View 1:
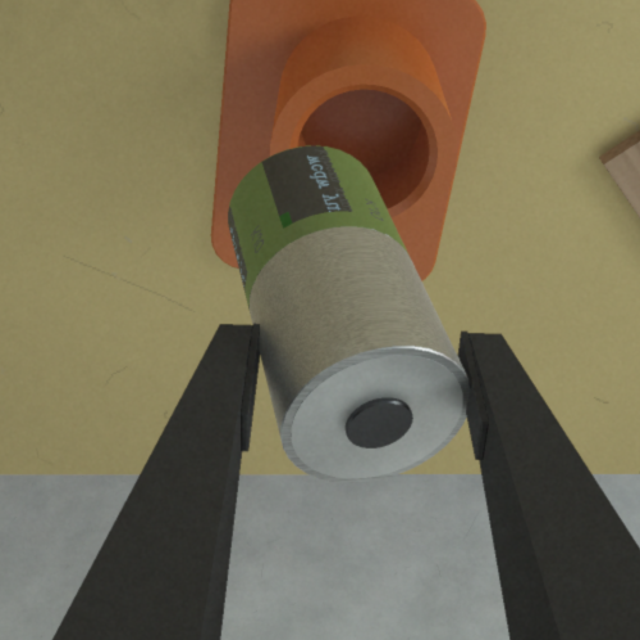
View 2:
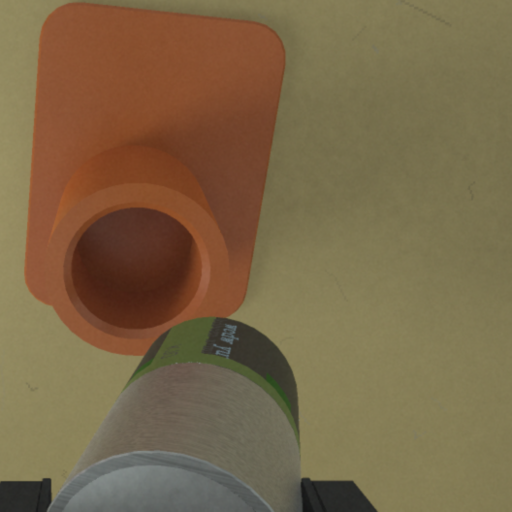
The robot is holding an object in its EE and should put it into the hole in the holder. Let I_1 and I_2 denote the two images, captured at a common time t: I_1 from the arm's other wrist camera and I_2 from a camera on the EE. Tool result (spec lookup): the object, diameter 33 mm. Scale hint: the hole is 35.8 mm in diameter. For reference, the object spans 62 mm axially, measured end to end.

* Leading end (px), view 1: (302, 210)
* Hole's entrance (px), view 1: (363, 156)
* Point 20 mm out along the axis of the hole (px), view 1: (365, 187)
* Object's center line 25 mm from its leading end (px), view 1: (329, 283)
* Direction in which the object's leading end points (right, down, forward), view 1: [-0.21, -0.62, 0.75]
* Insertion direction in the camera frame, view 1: [0.03, -0.49, 0.87]
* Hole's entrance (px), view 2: (136, 272)
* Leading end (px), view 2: (215, 394)
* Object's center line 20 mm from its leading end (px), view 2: (204, 436)
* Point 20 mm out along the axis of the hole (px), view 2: (138, 303)
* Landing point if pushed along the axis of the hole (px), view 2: (191, 297)
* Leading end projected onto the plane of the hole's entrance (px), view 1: (308, 129)
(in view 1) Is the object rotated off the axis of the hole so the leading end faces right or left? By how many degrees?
13 degrees left
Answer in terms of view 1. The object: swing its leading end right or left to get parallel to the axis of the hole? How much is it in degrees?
13 degrees right
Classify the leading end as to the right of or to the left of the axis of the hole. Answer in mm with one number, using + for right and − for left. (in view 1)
-14.6
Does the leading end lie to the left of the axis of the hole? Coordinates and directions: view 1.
Yes
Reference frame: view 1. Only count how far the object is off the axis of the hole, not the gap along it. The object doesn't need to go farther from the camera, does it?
Yes, it does.
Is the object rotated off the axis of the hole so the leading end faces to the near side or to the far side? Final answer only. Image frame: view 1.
Near side
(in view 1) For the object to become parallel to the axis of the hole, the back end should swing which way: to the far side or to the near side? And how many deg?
10 degrees to the near side
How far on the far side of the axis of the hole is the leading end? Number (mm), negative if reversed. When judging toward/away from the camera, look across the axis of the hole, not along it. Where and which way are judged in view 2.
9.5
